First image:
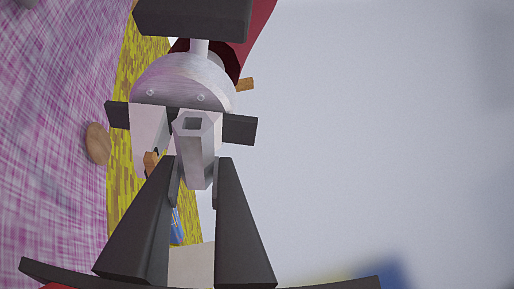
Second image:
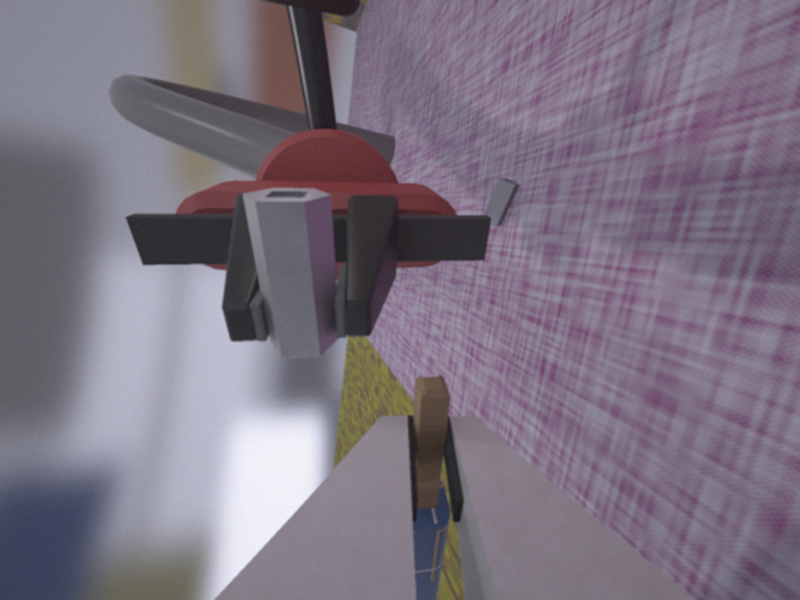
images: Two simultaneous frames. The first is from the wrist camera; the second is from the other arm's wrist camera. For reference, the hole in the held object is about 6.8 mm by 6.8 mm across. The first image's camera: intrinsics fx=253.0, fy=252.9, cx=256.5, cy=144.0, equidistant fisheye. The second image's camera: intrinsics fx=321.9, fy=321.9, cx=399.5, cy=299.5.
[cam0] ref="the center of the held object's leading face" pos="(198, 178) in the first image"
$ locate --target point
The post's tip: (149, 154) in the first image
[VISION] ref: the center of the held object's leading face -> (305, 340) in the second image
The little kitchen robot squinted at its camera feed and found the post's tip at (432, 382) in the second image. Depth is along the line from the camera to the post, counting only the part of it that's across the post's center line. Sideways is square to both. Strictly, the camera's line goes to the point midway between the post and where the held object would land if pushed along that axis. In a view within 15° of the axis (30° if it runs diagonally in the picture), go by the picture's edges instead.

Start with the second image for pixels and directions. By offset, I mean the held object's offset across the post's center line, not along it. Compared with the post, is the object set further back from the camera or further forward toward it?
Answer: Further back
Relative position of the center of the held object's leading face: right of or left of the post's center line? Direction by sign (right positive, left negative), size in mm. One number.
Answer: -27
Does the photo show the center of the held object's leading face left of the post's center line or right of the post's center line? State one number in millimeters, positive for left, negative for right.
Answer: 27
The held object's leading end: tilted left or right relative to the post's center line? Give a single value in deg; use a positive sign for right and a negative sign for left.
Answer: -1
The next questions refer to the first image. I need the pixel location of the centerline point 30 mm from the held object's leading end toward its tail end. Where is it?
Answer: (192, 128)
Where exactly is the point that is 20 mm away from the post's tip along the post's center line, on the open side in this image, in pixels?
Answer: (141, 124)
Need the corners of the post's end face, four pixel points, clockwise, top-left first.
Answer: (145, 150), (155, 151), (152, 158), (143, 158)
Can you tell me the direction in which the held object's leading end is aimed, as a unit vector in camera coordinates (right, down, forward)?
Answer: [-0.10, 0.70, 0.71]
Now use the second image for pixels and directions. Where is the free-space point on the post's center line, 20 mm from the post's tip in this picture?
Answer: (440, 296)
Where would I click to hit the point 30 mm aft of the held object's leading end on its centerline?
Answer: (289, 208)
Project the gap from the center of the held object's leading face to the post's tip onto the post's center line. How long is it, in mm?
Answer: 2 mm
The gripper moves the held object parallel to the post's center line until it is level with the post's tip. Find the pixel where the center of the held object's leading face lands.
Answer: (306, 347)
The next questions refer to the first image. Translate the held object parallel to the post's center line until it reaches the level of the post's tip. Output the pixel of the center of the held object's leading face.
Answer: (198, 180)
